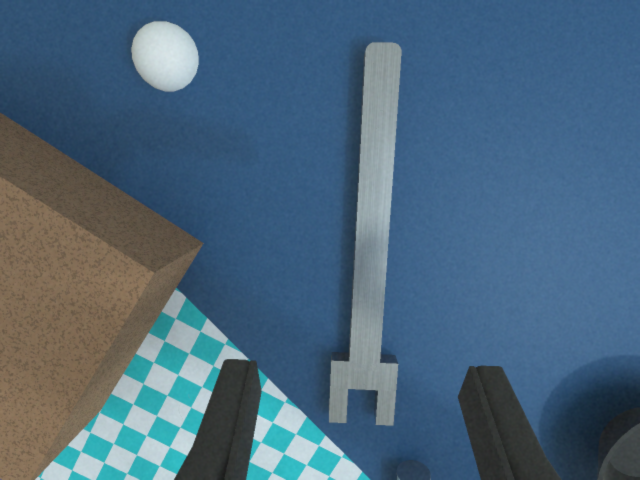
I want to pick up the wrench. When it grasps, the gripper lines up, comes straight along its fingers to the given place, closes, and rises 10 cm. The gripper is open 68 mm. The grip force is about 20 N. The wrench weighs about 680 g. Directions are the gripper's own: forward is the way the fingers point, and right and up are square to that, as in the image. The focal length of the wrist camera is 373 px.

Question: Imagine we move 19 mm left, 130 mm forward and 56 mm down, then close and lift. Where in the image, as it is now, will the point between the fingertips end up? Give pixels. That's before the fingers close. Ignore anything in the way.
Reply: [319, 261]

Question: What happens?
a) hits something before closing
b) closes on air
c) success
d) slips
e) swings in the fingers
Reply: a

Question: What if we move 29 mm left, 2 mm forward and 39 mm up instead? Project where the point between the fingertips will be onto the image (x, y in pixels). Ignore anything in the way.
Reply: [265, 289]

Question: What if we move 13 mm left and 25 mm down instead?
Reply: [321, 417]

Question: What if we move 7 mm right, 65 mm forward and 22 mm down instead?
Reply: [365, 291]

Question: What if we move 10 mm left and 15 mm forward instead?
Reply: [330, 340]

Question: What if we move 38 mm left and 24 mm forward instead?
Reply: [260, 320]

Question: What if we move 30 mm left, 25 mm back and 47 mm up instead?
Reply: [234, 347]

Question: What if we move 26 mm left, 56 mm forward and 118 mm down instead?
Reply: [304, 407]

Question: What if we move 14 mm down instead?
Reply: [358, 401]
